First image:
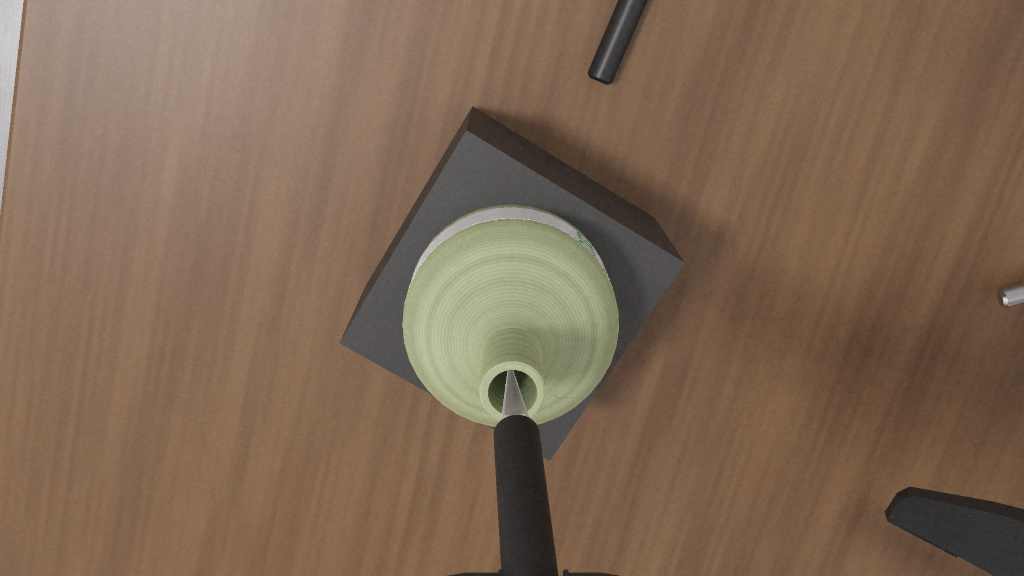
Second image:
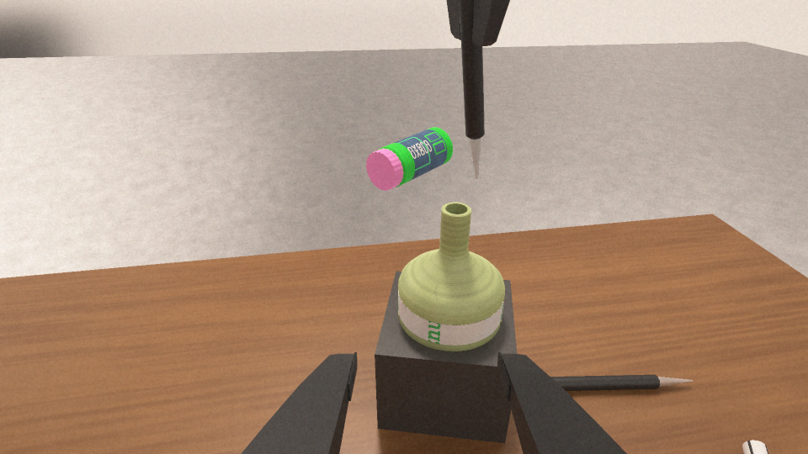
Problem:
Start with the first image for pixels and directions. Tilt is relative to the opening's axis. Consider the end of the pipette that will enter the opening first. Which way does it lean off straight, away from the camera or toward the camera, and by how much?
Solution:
Toward the camera, 9°

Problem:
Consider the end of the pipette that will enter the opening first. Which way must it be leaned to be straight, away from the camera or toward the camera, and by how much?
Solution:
Away from the camera, 9°

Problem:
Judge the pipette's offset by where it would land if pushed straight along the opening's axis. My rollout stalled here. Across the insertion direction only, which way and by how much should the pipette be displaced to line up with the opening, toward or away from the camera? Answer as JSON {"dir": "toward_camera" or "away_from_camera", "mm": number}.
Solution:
{"dir": "away_from_camera", "mm": 10.0}

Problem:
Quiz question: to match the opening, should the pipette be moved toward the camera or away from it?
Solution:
Away from it

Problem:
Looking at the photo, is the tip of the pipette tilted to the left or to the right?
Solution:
To the left.
